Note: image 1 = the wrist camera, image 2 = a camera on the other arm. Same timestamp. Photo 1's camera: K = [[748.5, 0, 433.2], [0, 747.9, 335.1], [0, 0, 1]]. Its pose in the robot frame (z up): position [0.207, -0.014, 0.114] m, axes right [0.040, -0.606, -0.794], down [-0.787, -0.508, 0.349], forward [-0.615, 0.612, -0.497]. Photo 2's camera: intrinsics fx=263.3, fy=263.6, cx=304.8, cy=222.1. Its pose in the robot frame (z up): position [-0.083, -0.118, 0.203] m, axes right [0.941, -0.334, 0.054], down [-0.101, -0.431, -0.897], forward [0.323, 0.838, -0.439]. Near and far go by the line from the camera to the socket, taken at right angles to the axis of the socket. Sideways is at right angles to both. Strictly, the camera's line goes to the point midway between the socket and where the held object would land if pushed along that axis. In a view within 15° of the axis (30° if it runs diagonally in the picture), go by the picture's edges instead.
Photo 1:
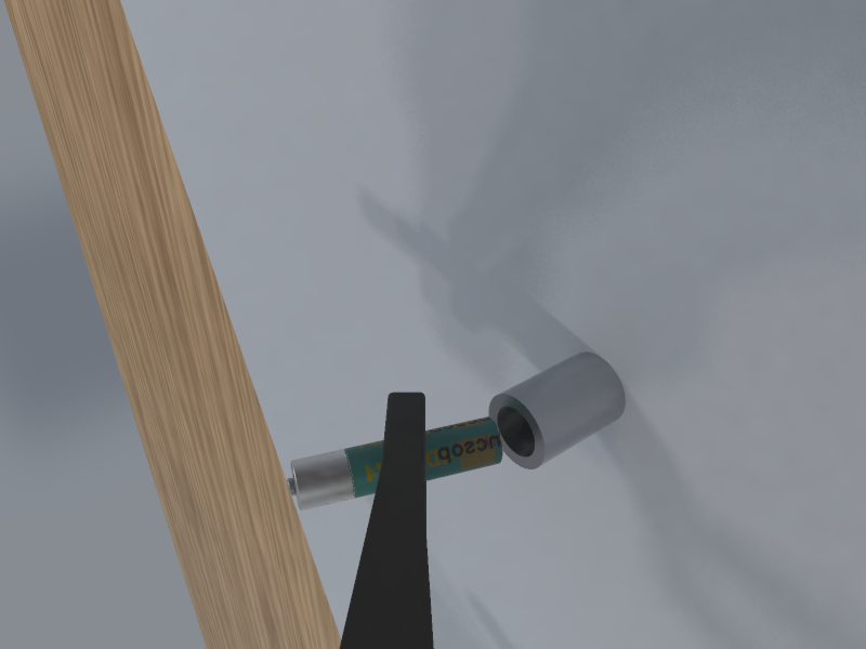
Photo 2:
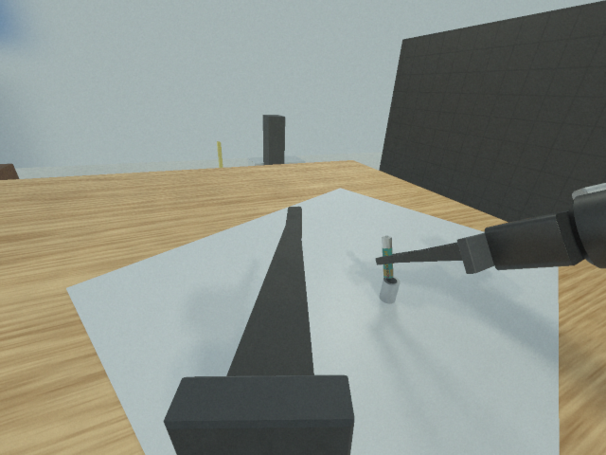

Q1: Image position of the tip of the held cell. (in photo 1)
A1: [494, 439]
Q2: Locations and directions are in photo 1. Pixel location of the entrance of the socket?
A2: [515, 431]
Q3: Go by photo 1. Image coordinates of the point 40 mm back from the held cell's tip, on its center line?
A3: [314, 481]
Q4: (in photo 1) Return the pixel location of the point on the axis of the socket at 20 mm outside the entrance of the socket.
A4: [443, 472]
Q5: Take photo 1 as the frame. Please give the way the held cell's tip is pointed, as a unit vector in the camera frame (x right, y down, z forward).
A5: [0.95, -0.18, 0.24]
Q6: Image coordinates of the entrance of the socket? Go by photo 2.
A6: [391, 280]
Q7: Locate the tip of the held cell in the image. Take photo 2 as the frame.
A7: [388, 276]
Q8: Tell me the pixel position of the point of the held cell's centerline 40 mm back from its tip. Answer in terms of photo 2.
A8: [386, 240]
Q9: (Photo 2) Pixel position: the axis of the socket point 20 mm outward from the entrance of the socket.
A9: [395, 265]
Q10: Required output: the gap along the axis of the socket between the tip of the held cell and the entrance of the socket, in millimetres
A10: 3.3 mm
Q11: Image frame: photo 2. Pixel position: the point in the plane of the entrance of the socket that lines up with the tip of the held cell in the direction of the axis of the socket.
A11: [387, 279]
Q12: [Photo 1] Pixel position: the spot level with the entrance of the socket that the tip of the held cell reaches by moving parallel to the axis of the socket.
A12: [505, 433]
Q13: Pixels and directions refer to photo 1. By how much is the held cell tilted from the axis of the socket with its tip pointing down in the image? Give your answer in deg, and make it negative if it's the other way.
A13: 15
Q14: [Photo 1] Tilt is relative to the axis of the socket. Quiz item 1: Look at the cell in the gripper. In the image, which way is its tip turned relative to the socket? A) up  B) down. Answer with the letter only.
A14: B
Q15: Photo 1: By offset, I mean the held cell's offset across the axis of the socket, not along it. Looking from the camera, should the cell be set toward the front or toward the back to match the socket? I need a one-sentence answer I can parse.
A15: It should be set toward the front.
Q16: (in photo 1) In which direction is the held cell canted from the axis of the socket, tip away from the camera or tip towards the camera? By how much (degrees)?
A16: towards, 13°
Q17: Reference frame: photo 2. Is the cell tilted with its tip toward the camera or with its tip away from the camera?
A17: It's tilted 13° with its tip toward the camera.
